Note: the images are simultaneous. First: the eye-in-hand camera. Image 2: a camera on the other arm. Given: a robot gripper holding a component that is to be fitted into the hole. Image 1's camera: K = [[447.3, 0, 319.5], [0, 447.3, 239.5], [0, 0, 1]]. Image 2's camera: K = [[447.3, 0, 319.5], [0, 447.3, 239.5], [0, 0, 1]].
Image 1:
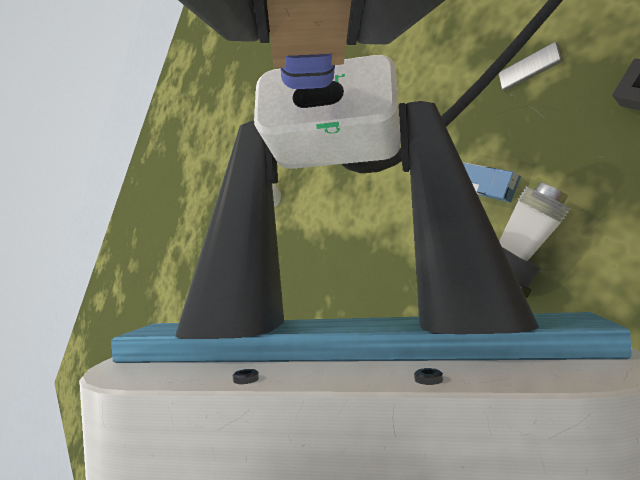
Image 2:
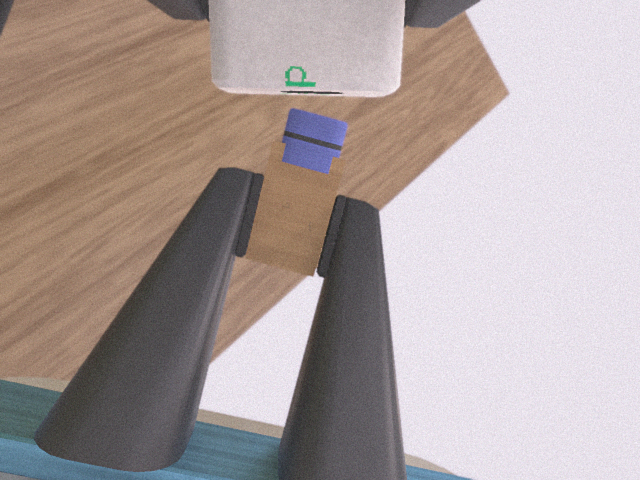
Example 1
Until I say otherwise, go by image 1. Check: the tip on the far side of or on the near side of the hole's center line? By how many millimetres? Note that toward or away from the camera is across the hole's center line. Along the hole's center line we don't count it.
1.8 mm to the far side
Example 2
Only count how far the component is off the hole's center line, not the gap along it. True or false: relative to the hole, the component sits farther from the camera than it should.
True
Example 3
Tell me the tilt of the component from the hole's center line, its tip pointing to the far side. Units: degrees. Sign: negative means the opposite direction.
+5.1
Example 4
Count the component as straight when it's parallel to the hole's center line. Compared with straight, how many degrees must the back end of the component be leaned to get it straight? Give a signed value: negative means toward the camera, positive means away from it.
+5.1°
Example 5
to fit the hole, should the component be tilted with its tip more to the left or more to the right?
right
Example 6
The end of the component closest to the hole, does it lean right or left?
It leans left.
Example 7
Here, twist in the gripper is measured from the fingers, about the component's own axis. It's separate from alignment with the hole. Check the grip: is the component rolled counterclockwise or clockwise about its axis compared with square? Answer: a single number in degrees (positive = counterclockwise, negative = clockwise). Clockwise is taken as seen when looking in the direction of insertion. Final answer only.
+4.8
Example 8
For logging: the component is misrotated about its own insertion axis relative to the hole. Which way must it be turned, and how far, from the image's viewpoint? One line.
clockwise 4.8 degrees
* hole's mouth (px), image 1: (317, 94)
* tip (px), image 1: (307, 77)
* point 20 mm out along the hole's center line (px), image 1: (291, 16)
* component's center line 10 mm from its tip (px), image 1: (308, 40)
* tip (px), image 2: (319, 115)
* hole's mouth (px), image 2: (312, 92)
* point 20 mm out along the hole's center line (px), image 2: (310, 212)
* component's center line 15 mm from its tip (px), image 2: (297, 200)
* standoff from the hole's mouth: 3.6 mm
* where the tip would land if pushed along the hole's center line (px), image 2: (319, 93)
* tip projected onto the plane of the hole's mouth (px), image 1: (311, 88)
